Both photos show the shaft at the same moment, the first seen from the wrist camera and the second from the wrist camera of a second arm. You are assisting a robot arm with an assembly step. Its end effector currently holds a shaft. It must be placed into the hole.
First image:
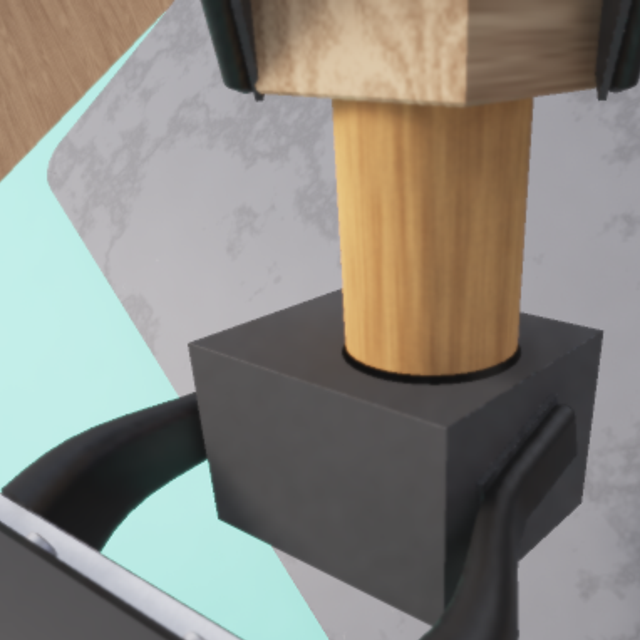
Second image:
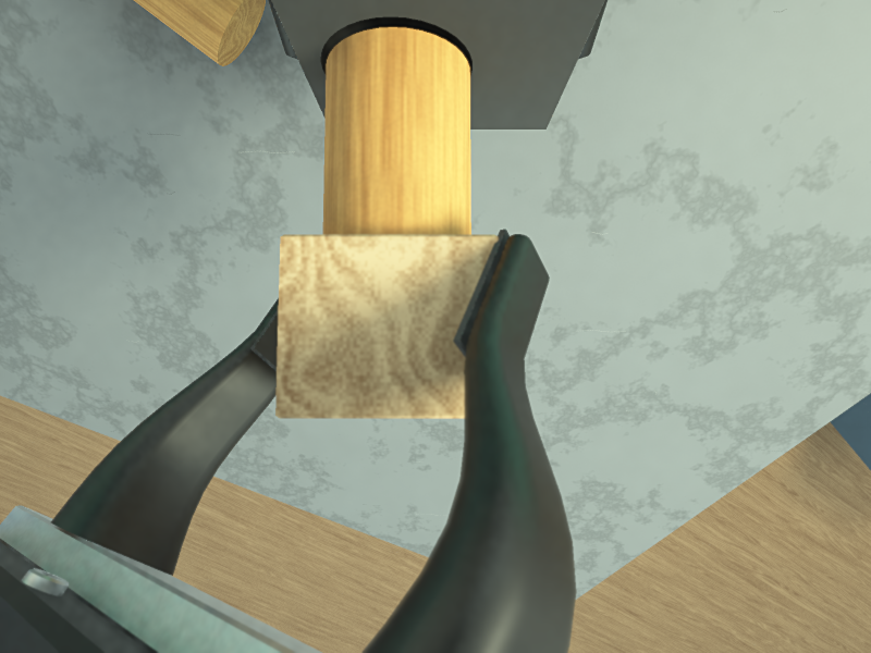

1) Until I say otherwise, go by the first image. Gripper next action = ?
It's lined up and straight, so slide it straight in.

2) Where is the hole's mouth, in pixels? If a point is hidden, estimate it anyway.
x=431, y=348

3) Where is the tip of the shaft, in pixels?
x=431, y=341

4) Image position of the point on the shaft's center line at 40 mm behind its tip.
x=432, y=56

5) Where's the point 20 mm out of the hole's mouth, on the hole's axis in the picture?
x=432, y=220

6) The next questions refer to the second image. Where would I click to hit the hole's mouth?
x=397, y=69

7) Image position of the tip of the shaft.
x=398, y=75

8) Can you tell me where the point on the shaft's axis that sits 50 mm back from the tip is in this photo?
x=397, y=332

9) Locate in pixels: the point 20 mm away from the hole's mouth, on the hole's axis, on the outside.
x=396, y=169

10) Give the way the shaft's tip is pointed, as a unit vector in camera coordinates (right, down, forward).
[0.00, -1.00, 0.08]

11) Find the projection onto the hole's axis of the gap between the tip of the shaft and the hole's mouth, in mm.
1 mm

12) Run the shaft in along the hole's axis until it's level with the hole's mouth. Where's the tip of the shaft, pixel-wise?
x=398, y=70

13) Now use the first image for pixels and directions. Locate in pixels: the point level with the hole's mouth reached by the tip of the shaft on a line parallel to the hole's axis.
x=431, y=347
